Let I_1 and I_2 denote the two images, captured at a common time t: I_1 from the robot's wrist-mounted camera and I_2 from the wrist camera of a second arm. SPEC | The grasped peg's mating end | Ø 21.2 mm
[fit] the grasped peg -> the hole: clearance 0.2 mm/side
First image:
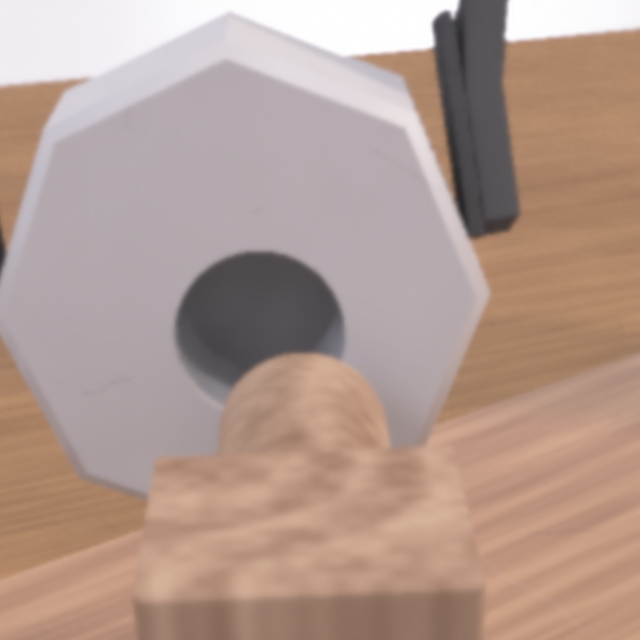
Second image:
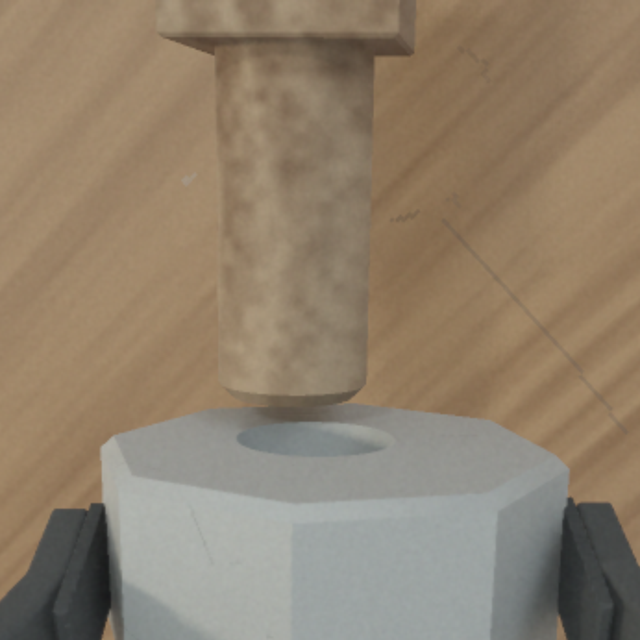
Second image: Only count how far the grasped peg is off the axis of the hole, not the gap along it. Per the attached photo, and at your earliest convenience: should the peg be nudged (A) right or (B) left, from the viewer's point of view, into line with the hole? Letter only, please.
A

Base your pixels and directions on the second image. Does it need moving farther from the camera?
No.
